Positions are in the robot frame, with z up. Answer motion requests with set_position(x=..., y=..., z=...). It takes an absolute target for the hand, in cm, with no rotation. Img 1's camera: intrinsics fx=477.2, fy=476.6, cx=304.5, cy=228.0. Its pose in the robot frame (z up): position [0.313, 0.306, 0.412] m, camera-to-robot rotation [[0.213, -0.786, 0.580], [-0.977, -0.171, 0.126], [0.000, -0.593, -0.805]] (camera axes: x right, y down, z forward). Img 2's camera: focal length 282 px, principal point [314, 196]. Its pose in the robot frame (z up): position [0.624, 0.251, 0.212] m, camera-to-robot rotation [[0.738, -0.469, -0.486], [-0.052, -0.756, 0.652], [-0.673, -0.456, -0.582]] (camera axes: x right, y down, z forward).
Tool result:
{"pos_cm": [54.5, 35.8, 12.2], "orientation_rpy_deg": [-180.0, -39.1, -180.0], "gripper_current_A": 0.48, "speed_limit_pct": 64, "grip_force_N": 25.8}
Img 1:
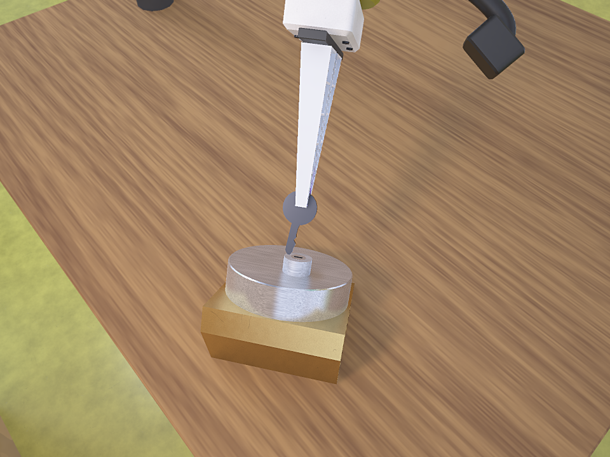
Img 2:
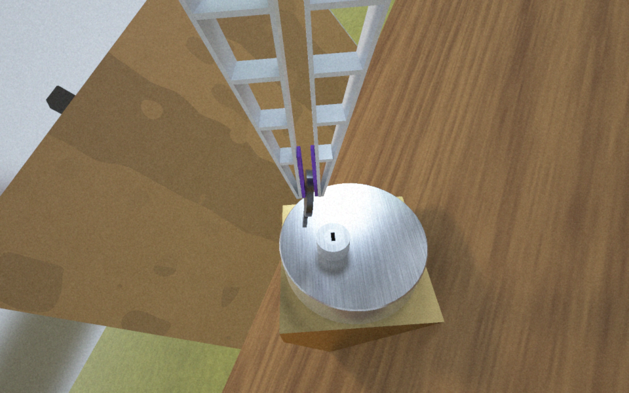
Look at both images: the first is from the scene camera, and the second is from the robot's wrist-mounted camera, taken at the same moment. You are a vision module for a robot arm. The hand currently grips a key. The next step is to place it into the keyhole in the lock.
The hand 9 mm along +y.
set_position(x=54.5, y=36.7, z=12.2)
